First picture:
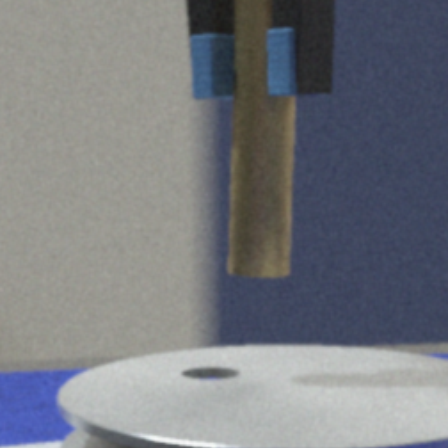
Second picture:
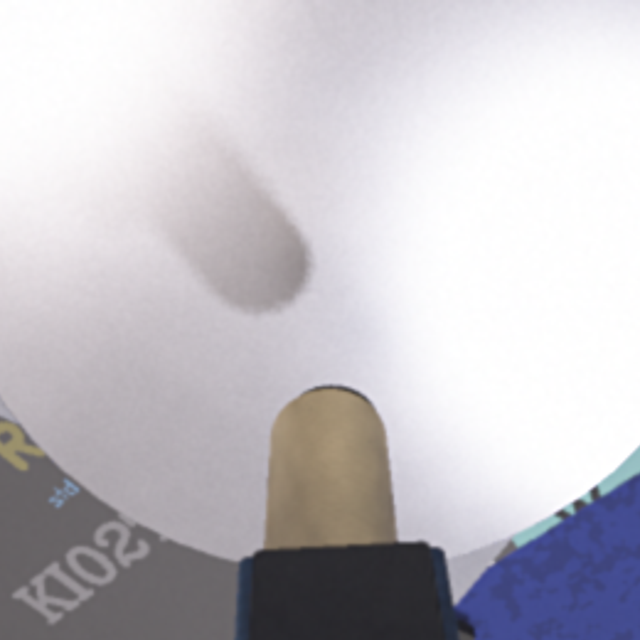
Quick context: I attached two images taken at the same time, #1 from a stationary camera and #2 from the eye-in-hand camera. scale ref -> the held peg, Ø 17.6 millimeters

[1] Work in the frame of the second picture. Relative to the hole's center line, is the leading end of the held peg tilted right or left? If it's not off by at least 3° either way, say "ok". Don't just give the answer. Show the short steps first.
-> Leading end at (328, 441)
20 mm back along its center line: (330, 517)
If it were straight, that would be at (332, 520)
The difference has a component of 1.4 px left
At about 7.36 px/mm, that's 1.4 / 7.36 = 0.2 mm
Its back end leans asin(0.2 / 20) = 1° that way, so its leading end points right
Answer: ok

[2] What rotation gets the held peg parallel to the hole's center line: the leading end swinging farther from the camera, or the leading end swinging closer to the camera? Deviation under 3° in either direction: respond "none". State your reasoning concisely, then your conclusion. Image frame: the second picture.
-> If it were straight, the held peg would be seen about 32° from end-on
It's seen about 31° from end-on
Its back end leans 32 - 31 = 1° closer to the camera, so its leading end points farther from the camera
Answer: none

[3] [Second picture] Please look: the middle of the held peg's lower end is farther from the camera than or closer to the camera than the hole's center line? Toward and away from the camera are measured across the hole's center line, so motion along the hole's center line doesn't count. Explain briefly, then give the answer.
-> The second picture: leading end at (328, 441), hole at (331, 428)
The first picture: leading end at (258, 272), hole at (210, 373)
Let g be the gap along the axis, d the offset away from the second picture's camera, and s the offset to the right in the second picture
s ≈ -0.6 mm
In the second picture it looks 2.0 mm out along the axis: 0.52 g + 0.85 d = 2.0
In the first picture it looks 29.0 mm out along the axis: 0.98 g + 0.13 d - 0.17 s = 29.0
Solving: g = 31.8 mm, d = -17.1 mm
Answer: closer

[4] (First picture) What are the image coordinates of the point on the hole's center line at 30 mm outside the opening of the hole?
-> (210, 274)

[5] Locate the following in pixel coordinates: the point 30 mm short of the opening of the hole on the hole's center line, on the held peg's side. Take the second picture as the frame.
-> (336, 526)

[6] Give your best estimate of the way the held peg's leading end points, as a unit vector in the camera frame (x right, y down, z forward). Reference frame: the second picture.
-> [-0.03, -0.62, 0.79]

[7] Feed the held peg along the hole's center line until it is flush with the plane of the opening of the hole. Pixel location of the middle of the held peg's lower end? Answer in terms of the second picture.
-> (324, 342)

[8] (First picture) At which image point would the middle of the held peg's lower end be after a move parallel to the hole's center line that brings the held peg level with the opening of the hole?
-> (258, 379)

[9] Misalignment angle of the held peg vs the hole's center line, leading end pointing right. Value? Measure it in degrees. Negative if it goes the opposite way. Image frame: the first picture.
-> -2
